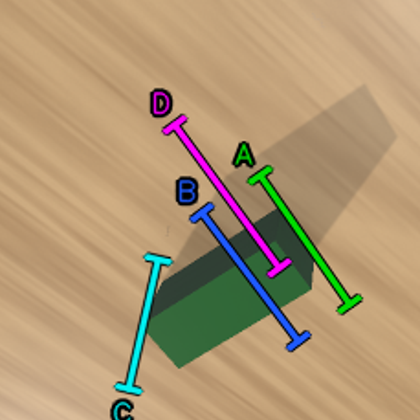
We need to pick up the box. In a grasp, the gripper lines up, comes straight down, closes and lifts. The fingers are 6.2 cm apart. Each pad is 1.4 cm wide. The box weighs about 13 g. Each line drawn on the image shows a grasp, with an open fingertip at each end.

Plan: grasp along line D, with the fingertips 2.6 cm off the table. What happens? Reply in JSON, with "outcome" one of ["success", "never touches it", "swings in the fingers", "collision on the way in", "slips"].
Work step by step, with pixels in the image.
Open fingertips: (174, 124) and (279, 267)
Way in: a finger hits the box at (295, 276).
Answer: {"outcome": "collision on the way in"}
